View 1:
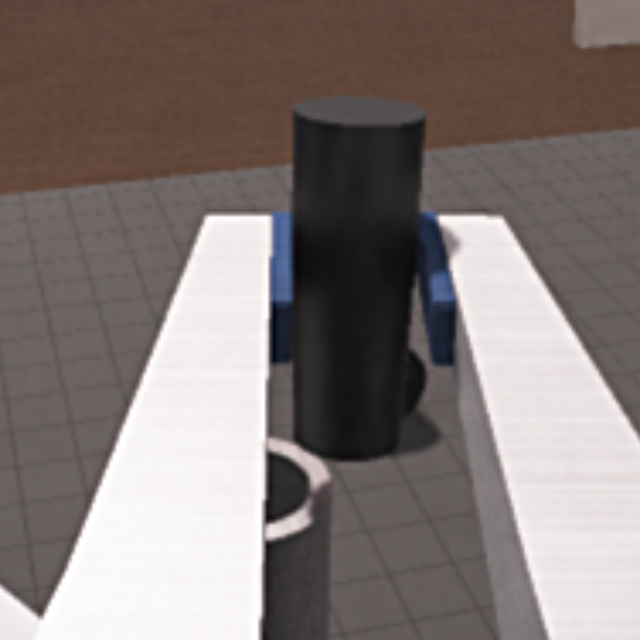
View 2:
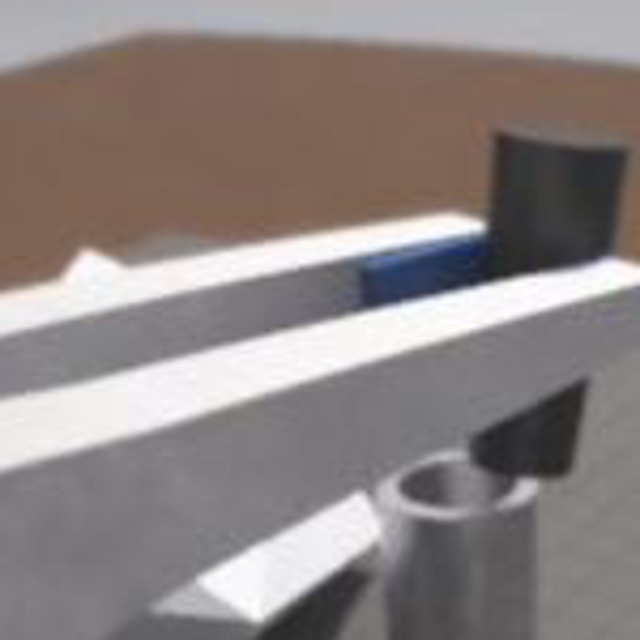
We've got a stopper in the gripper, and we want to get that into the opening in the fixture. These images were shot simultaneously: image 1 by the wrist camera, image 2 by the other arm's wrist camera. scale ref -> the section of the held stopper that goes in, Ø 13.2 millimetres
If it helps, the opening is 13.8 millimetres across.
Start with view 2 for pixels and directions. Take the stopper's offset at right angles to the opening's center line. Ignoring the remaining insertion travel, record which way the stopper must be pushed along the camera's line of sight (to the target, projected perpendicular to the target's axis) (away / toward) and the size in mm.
Away, 8.0 mm

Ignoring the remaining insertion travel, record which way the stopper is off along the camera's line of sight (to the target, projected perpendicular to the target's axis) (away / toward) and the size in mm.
Toward, 8.0 mm

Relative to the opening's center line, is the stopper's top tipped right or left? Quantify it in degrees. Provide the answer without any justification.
right, 8.0°

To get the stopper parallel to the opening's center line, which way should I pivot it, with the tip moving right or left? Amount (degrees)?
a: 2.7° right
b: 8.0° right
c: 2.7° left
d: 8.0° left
b

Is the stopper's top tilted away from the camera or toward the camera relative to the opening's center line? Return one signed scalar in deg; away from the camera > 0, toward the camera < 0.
4.9
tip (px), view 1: [346, 438]
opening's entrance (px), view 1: [247, 486]
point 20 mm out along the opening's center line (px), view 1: [247, 320]
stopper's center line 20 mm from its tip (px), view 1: [353, 256]
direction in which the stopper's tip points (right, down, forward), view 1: [-0.04, 0.99, 0.12]
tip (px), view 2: [519, 462]
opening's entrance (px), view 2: [457, 483]
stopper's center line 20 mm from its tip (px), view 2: [543, 282]
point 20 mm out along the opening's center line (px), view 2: [451, 317]
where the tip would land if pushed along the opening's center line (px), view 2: [520, 512]
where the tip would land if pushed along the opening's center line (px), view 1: [345, 486]

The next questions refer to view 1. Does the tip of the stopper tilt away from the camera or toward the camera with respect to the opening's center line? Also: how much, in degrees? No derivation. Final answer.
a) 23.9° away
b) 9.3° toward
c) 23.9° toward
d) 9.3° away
b

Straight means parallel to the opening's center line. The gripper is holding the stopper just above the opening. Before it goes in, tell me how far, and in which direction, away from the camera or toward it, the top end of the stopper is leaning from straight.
9.3 degrees, away from the camera
